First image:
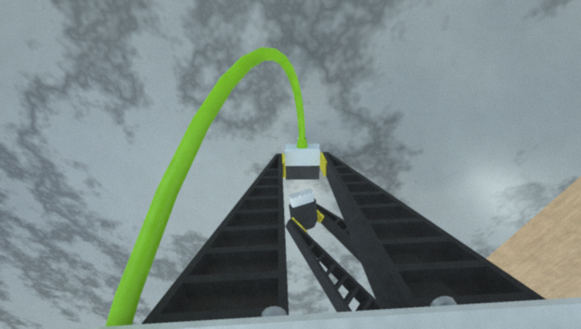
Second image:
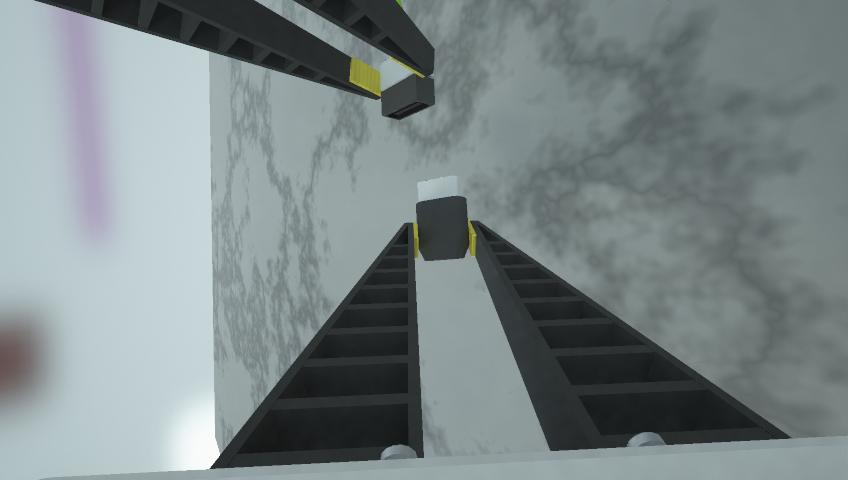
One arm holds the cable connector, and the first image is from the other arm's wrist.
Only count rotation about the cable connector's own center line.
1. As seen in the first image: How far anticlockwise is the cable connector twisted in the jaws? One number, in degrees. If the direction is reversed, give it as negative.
-29
